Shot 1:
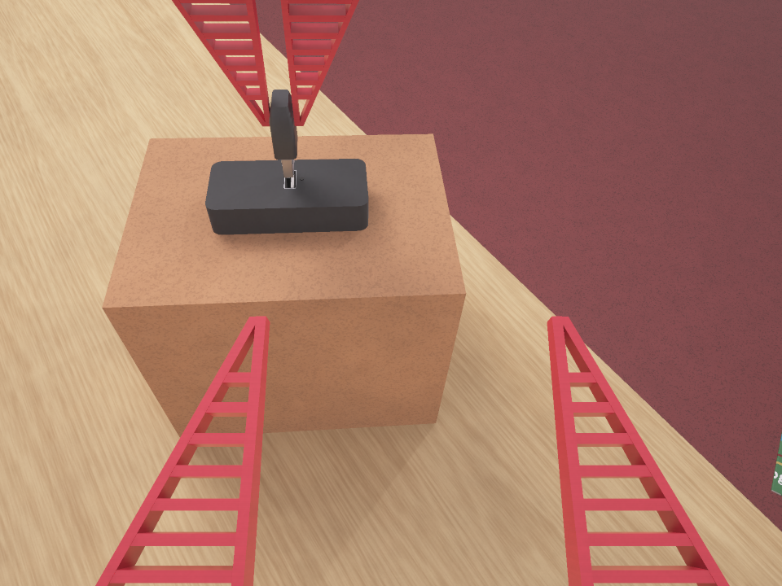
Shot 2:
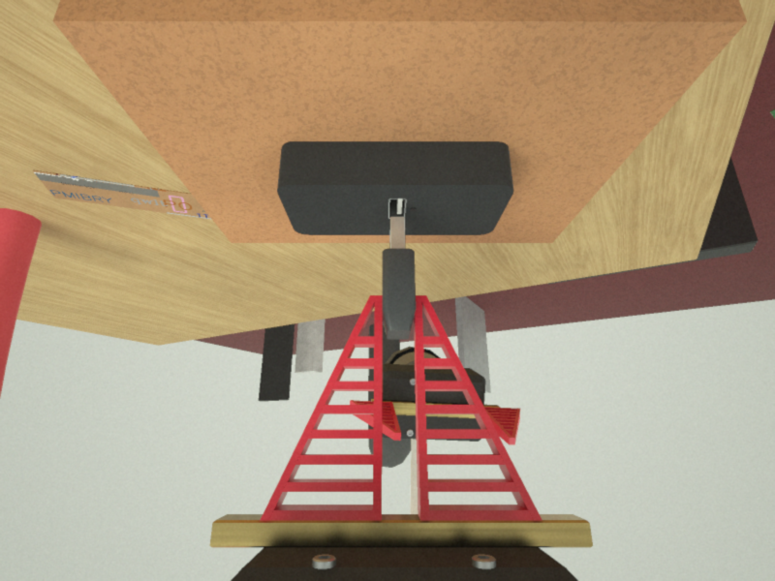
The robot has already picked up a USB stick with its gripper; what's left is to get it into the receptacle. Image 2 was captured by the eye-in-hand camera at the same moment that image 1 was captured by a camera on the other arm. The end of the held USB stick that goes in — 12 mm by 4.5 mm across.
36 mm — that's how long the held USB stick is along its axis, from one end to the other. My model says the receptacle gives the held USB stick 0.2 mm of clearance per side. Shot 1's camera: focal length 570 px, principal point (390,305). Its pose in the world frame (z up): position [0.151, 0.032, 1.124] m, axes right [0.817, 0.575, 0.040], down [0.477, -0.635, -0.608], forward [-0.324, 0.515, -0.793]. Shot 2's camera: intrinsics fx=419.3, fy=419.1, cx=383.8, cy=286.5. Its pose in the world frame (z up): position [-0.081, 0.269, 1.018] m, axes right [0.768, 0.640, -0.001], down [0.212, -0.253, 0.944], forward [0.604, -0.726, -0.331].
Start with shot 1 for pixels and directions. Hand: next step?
It's lined up and straight, so guide it straight in.
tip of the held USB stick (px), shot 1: (289,169)
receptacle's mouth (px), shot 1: (290,179)
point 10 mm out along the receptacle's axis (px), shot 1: (288,161)
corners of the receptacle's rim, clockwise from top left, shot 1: (285,170), (296,170), (295,188), (284,188)
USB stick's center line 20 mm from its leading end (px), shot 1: (284,132)
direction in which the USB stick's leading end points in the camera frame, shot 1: [-0.04, 0.61, 0.79]
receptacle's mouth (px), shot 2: (397,209)
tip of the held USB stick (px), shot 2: (397,225)
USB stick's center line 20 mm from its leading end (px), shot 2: (397,283)
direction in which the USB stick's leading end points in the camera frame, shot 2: [0.00, -0.94, 0.33]
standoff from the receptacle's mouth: 5.9 mm
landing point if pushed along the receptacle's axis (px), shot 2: (397,209)
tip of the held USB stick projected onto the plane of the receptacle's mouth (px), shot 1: (290,179)
